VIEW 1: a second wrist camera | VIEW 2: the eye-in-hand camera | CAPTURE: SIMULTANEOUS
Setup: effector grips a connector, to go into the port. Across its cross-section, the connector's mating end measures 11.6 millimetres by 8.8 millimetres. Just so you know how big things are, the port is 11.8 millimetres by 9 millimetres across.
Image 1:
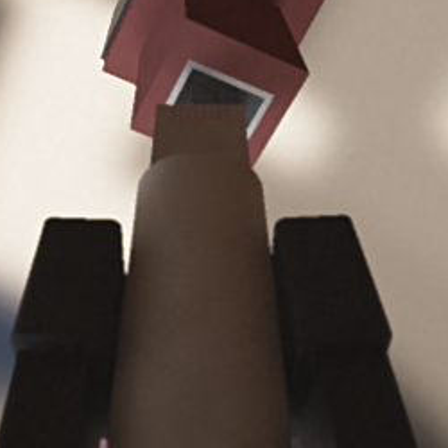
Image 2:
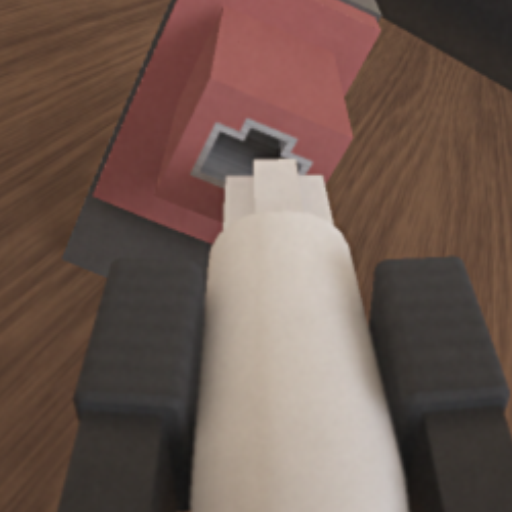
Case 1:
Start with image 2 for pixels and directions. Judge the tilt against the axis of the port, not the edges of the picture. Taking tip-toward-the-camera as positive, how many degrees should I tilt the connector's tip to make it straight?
5 degrees
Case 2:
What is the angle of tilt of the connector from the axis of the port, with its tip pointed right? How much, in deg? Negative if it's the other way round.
-2
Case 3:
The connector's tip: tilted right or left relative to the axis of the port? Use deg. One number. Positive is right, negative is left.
-2
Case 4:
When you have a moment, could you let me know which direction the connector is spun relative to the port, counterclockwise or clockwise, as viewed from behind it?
Counterclockwise
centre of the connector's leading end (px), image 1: (199, 124)
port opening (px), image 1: (218, 102)
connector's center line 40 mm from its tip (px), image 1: (199, 379)
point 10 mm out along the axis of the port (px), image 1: (223, 137)
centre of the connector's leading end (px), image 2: (274, 199)
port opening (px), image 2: (251, 168)
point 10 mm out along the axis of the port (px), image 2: (249, 211)
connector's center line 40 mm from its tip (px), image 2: (293, 440)
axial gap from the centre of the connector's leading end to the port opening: 6.9 mm
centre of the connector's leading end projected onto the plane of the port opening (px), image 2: (273, 170)
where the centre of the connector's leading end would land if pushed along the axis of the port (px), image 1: (198, 100)
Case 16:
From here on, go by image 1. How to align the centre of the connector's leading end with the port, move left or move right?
right
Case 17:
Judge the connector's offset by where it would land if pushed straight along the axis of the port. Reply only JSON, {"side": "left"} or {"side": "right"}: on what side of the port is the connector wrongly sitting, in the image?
{"side": "left"}
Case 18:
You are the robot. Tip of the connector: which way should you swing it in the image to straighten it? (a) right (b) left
b
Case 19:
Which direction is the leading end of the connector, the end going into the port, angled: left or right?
right
